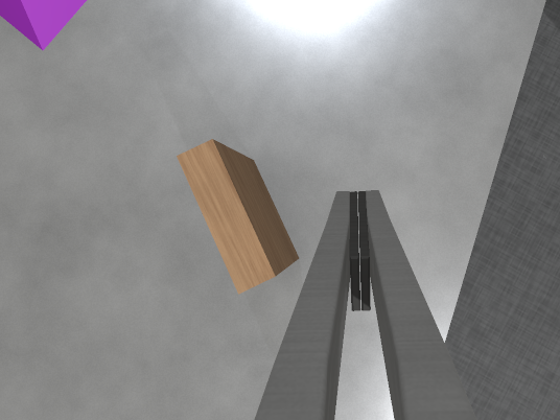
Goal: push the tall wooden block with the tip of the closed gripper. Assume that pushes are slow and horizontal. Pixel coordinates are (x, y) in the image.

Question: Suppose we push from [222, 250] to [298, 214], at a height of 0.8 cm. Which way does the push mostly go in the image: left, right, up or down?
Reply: right

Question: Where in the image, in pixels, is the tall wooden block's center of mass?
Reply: [247, 215]

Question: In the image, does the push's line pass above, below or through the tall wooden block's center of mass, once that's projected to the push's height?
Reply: Below it

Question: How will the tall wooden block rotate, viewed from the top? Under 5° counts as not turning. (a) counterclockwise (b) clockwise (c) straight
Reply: a
